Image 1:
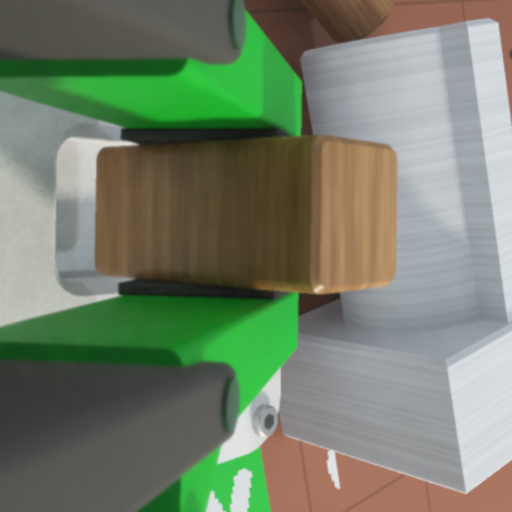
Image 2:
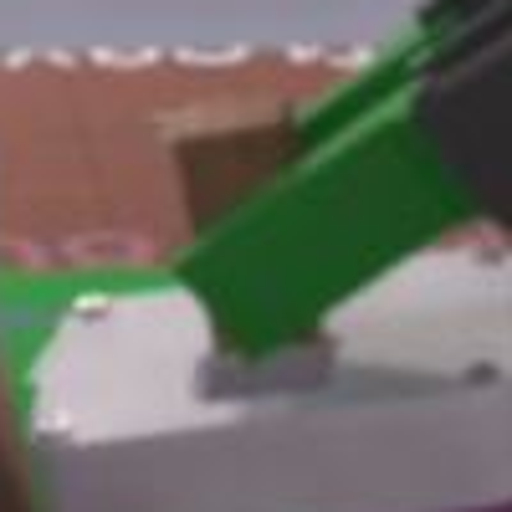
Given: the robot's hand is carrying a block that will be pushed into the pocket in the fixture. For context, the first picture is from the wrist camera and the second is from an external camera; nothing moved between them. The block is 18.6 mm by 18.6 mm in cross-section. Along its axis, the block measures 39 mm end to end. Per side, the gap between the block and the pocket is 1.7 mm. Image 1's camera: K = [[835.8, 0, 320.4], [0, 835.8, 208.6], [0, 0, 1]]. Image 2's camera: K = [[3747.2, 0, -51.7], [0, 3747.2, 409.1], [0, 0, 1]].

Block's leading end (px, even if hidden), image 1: (141, 211)
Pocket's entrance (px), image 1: (122, 210)
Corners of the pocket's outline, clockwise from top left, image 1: (65, 133), (175, 145), (173, 277), (62, 284)
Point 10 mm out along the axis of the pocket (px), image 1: (167, 211)
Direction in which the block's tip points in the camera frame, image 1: [-0.81, -0.01, 0.58]
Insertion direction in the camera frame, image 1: [-0.81, -0.01, 0.59]
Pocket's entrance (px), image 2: (267, 367)
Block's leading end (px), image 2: (271, 332)
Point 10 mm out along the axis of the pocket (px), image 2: (257, 313)
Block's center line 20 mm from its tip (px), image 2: (250, 222)
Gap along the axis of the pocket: 6 mm
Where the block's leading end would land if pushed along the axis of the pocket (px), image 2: (277, 366)
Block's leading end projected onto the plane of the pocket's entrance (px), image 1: (114, 211)
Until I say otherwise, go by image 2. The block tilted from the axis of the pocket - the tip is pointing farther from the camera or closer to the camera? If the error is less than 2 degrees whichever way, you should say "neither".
neither
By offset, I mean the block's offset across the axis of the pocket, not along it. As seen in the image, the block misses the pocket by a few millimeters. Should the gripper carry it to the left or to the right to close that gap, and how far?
To the left, 2 mm
